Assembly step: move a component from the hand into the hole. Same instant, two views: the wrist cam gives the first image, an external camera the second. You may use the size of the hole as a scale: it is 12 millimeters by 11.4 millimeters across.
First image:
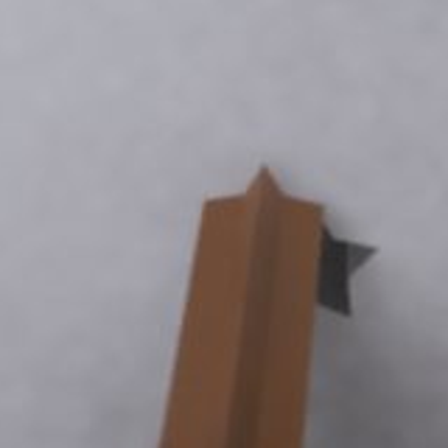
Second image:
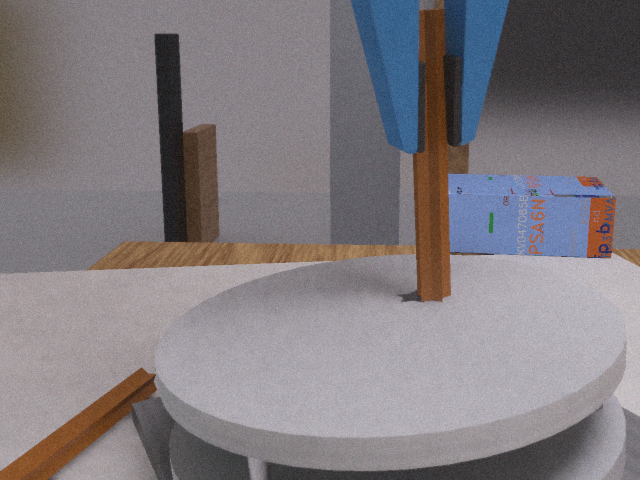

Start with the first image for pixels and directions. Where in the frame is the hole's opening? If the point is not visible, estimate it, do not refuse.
(310, 266)
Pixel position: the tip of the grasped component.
(264, 218)
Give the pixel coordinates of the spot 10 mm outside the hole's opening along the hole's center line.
(308, 328)
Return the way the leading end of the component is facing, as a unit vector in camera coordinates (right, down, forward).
[0.03, -0.59, 0.80]
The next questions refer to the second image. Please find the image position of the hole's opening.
(414, 296)
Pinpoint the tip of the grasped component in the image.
(433, 297)
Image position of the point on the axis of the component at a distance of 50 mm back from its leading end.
(428, 131)
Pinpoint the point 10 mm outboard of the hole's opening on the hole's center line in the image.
(412, 265)
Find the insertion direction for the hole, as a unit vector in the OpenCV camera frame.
[0.09, 0.96, 0.27]
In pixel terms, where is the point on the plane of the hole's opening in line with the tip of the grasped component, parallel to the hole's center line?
(433, 298)
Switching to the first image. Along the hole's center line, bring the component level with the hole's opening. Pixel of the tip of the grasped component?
(264, 216)
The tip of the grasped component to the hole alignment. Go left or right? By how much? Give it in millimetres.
Right, 4 mm
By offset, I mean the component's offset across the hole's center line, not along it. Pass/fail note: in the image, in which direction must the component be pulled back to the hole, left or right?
Right
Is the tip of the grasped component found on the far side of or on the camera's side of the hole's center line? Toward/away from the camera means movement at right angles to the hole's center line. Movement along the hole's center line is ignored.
Camera's side
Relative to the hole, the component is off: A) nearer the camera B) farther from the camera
A
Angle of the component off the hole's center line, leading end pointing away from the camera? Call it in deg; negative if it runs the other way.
0
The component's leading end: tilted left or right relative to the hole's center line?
Right
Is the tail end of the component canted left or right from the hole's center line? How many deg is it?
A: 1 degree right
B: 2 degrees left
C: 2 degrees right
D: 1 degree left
B
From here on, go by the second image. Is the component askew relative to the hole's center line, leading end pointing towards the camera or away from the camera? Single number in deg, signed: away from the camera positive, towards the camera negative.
-1
